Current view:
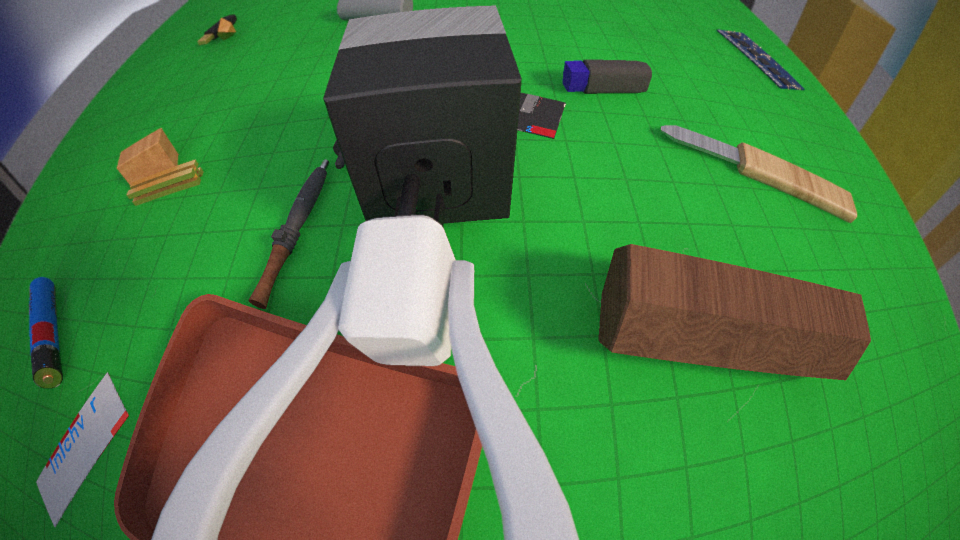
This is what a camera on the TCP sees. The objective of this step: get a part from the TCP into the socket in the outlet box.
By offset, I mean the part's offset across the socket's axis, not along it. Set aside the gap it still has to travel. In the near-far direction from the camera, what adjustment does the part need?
Move it nearer the camera.
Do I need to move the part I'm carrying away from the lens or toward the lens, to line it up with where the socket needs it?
I need to move it toward the lens.
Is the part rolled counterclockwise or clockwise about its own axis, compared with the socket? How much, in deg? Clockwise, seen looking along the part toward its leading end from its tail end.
Counterclockwise, 8 degrees
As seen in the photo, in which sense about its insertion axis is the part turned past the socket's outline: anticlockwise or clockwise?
anticlockwise
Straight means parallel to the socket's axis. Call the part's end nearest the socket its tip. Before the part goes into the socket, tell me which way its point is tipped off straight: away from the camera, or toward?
Toward
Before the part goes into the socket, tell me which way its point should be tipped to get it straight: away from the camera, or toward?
Away
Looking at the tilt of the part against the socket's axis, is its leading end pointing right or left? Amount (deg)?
Right, 8 degrees
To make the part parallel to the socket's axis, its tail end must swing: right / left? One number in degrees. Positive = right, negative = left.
8
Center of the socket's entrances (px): (425, 178)
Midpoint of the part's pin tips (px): (417, 190)
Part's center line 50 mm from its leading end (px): (396, 348)
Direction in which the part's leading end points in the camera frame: [0.03, -0.88, 0.47]
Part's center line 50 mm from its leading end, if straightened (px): (422, 345)
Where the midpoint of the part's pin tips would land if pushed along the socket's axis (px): (417, 185)
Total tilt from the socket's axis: 8 degrees
